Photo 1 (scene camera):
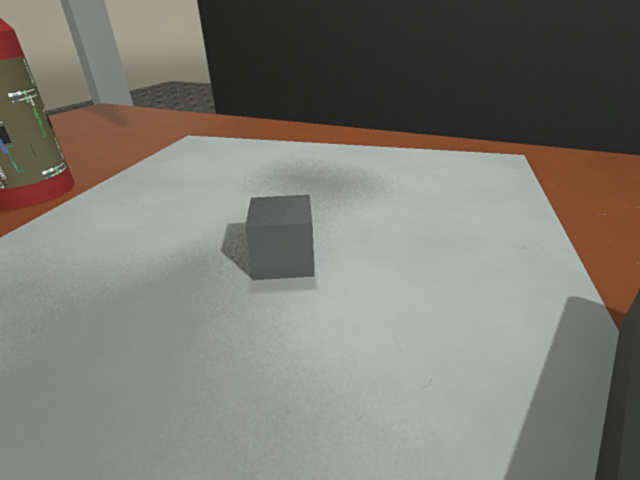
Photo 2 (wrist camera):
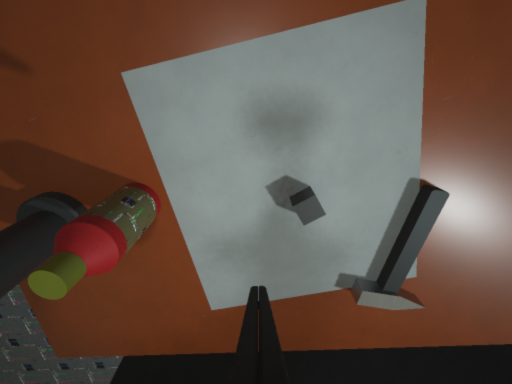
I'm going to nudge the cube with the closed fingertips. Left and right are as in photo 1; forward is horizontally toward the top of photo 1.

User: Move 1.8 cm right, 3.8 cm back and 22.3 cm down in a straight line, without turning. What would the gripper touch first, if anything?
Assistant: The table
